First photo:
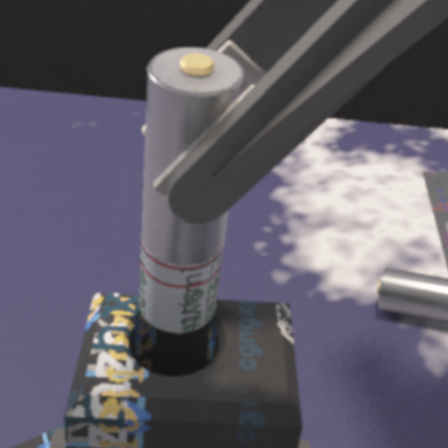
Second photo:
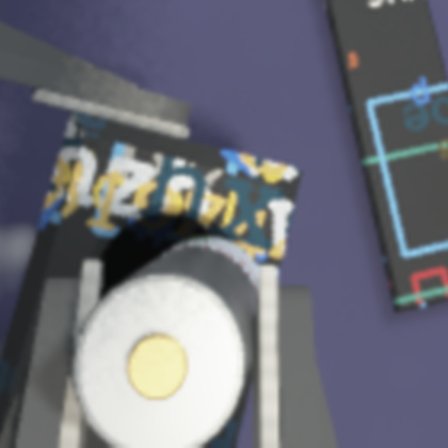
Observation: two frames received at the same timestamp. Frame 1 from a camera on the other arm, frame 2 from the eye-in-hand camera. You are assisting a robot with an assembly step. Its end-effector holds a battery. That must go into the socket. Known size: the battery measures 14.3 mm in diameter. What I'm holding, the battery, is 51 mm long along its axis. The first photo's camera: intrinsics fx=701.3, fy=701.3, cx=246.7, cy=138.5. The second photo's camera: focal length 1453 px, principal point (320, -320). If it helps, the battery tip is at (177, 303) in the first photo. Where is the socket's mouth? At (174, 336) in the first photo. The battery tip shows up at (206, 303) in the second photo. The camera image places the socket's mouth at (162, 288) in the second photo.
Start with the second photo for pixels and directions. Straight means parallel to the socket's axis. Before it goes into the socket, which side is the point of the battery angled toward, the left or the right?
It's angled toward the right.
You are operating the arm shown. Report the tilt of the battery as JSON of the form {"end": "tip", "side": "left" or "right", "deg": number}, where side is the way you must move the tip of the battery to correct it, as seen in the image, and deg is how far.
{"end": "tip", "side": "left", "deg": 5.1}
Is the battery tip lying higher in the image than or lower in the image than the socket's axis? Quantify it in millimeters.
lower, 1.3 mm
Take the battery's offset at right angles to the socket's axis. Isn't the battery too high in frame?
No
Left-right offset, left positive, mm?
-5.1 mm
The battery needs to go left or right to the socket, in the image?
Left
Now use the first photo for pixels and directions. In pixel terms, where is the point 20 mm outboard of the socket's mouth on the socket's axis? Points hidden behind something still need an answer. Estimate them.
(179, 250)
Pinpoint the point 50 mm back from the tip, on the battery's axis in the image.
(196, 68)
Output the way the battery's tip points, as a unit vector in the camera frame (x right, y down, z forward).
[-0.11, 0.82, 0.56]
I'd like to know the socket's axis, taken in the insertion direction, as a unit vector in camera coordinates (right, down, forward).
[-0.09, 0.87, 0.49]
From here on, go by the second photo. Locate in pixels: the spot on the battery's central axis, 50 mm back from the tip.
(158, 365)
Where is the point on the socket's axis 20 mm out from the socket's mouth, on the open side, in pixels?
(159, 306)
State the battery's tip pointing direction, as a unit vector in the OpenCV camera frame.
[0.00, 0.31, 0.95]
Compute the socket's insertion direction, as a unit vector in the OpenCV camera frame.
[-0.09, 0.30, 0.95]
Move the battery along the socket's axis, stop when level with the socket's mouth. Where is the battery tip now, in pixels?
(205, 300)
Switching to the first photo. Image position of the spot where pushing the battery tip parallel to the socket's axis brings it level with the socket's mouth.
(177, 316)
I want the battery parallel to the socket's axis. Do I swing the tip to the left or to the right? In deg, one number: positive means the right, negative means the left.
1.1
